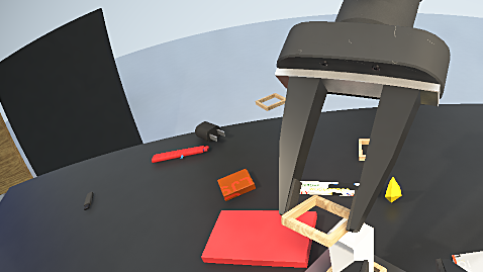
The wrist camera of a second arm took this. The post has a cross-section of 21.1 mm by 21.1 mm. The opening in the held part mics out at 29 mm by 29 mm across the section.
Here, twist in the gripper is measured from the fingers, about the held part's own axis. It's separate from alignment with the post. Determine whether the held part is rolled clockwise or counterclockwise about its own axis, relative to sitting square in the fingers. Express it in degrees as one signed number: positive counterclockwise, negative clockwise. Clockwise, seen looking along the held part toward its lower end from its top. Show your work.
Across its lower end, its midline runs from (298, 212) to (345, 234)
Square in the fingers, that would run from (295, 214) to (348, 231)
So it's rolled about 12° clockwise
=> -12

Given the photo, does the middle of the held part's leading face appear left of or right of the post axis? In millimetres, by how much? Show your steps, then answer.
Lower end at (321, 222), post at (350, 230)
Gap along the axis ≈ 8.0 mm
Pushed straight on, it lands at (322, 231)
Its miss has a component of 27.5 px left
Scale that way ≈ 1.57 px/mm
Offset = 27.5 / 1.57 = 17.5 mm
=> Left, 17.5 mm

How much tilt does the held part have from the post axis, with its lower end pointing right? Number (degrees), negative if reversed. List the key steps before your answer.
Lower end at (321, 222)
10 mm back along its center line: (322, 208)
If it were straight, that would be at (319, 211)
The difference has a component of 3.4 px right
At about 1.65 px/mm, that's 3.4 / 1.65 = 2.1 mm
Its top leans asin(2.1 / 10) = 12° that way, so its lower end points left
=> -12

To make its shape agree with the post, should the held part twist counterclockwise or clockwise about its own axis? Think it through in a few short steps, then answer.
Across its lower end, its midline runs from (298, 212) to (345, 234)
Matched to the post, that would run from (300, 210) to (343, 235)
So it's rolled about 7° counterclockwise
=> Clockwise

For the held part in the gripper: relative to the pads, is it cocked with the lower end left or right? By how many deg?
Can't tell exactly from this view: somewhere between 20° left and 9° right. I'd look again from closer, or from another side.

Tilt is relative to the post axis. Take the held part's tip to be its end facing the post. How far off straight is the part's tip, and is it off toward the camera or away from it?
11°, toward the camera

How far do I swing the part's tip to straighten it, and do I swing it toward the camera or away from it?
11°, away from the camera

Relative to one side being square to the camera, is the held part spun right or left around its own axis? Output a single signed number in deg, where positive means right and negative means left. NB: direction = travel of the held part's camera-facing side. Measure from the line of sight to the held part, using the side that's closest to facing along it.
-31
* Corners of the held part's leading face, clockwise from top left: (280, 224), (314, 201), (360, 221), (329, 248)
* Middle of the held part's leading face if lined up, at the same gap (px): (349, 222)
